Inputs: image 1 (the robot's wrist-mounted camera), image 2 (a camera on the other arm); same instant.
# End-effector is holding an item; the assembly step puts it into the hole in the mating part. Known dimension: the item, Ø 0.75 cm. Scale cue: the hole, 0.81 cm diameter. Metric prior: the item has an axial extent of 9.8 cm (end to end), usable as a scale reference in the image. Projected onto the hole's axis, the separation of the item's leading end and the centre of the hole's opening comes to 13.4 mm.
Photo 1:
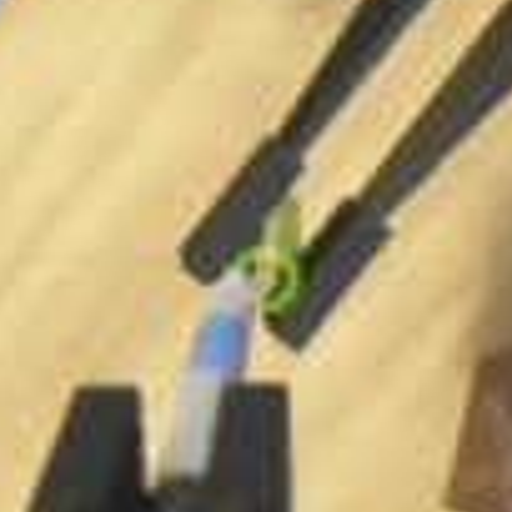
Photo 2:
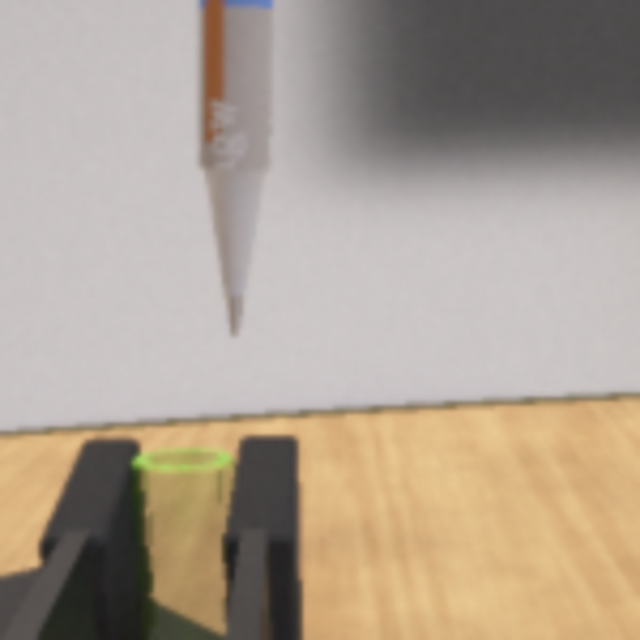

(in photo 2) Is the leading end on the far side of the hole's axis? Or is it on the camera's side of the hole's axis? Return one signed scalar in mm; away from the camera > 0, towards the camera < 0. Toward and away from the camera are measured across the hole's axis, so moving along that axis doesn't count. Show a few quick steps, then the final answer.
Photo 2: leading end at (235, 335), hole at (183, 458)
Photo 1: leading end at (238, 271), hole at (264, 280)
Let g be the gap along the axis, d the offset away from photo 2's camera, and s the offset to the right in photo 2
s ≈ 5.9 mm
In photo 2 it looks 12.5 mm out along the axis: 0.98 g + 0.2 d = 12.5
In photo 1 it looks -0.8 mm out along the axis: 0.3 g + 0.87 d - 0.39 s = -0.8
Solving: g = 13.3 mm, d = -2.9 mm
Answer: -2.9
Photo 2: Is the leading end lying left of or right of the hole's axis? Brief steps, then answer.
Leading end at (235, 335), hole at (183, 458)
Gap along the axis ≈ 13.4 mm
Pushed straight in, it lands at (238, 461)
Its miss has a component of 54.7 px right
Scale that way ≈ 9.33 px/mm
Offset = 54.7 / 9.33 = 5.9 mm
Answer: Right
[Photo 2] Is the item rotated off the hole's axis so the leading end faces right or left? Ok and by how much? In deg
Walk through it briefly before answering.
Leading end at (235, 335)
30 mm back along its center line: (235, 46)
If it were straight, that would be at (230, 47)
The difference has a component of 5.0 px right
At about 9.82 px/mm, that's 5.0 / 9.82 = 0.5 mm
Its back end leans asin(0.5 / 30) = 1° that way, so its leading end points left
Answer: Left, 1°
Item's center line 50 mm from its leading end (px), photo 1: (214, 377)
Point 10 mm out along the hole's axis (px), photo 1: (261, 298)
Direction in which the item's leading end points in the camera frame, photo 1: [-0.03, -0.39, 0.92]
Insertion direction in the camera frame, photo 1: [-0.03, -0.42, 0.91]
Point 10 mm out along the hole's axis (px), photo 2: (180, 366)
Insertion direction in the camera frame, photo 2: [0.01, 0.97, 0.25]
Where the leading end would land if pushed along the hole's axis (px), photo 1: (243, 247)
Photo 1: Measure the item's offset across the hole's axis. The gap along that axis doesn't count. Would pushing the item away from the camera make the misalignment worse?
No
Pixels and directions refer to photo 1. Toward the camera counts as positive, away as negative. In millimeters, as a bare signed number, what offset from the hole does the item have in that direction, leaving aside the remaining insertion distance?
4.9
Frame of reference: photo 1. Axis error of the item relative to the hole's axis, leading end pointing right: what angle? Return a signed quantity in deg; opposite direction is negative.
0
